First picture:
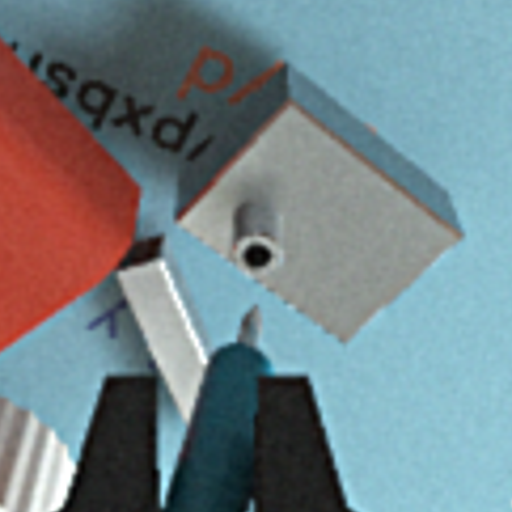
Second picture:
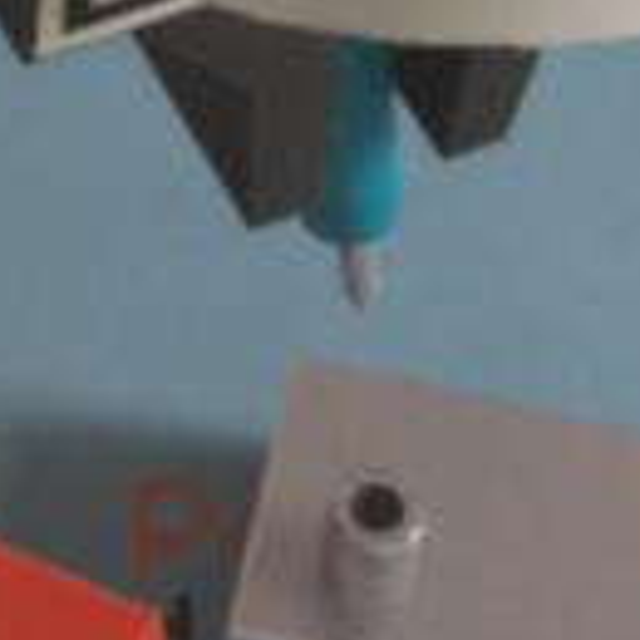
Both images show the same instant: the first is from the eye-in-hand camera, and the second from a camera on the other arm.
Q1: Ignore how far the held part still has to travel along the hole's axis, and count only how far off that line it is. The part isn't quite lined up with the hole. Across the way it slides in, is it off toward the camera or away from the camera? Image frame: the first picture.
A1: toward
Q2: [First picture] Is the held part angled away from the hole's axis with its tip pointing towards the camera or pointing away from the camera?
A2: Away
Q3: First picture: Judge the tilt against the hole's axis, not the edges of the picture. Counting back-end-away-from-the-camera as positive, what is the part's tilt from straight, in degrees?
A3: -4.9 degrees
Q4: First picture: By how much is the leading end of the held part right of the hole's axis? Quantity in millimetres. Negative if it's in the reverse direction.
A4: -0.2
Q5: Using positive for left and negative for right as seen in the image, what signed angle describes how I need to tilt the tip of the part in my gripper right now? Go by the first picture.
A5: 7.6°
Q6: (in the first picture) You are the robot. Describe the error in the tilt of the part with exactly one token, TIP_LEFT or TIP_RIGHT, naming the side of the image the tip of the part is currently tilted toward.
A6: TIP_RIGHT
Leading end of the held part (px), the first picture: (256, 305)
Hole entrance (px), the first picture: (256, 256)
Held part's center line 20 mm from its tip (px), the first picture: (236, 386)
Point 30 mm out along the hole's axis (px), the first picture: (258, 370)
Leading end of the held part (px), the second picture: (363, 313)
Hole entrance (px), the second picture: (377, 508)
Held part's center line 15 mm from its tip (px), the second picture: (351, 215)
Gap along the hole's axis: 23.9 mm
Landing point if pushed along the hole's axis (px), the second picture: (338, 451)
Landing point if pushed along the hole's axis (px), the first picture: (255, 221)
